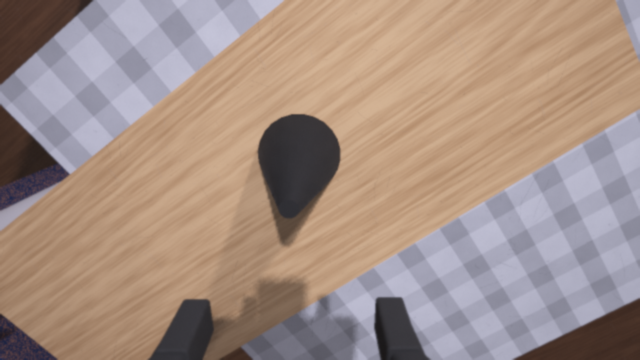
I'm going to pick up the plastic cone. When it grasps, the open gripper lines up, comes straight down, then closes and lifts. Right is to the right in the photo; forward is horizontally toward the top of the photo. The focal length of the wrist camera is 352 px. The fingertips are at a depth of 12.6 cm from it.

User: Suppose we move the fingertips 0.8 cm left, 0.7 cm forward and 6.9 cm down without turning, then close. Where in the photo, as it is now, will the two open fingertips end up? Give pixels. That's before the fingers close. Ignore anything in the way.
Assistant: (232, 215) and (340, 214)

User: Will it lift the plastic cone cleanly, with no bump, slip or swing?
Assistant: No
